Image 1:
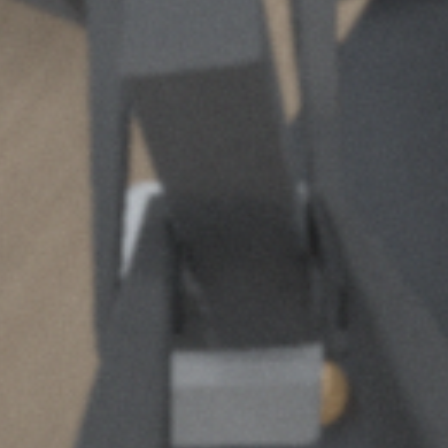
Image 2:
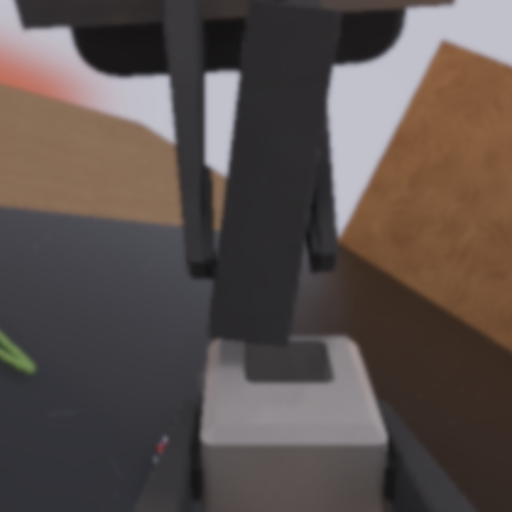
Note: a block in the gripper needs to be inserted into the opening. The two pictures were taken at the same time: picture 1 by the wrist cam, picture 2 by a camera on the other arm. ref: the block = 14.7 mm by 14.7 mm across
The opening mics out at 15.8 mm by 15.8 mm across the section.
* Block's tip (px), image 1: (265, 298)
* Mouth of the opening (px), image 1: (216, 299)
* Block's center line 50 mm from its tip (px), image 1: (202, 63)
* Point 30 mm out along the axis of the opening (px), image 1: (205, 177)
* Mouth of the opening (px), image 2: (287, 360)
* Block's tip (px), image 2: (248, 324)
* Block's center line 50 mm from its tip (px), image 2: (286, 51)
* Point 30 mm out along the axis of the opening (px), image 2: (290, 203)
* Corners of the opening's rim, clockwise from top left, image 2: (244, 340), (325, 340), (336, 383), (244, 383)
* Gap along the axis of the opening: 5.6 mm
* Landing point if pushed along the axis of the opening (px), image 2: (247, 352)
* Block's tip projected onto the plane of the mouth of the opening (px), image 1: (266, 318)

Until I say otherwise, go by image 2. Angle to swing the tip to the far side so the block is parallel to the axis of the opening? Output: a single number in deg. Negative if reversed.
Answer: 0

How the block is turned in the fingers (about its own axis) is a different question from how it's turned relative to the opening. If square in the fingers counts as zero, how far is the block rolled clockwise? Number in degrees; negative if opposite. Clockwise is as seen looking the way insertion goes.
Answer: 2

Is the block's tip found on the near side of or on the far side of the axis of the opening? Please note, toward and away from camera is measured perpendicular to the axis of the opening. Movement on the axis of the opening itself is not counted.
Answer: Far side

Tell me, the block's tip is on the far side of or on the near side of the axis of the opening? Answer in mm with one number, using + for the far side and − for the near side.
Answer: 2.8

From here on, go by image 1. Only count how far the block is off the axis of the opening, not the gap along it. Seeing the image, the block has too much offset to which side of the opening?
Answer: The right
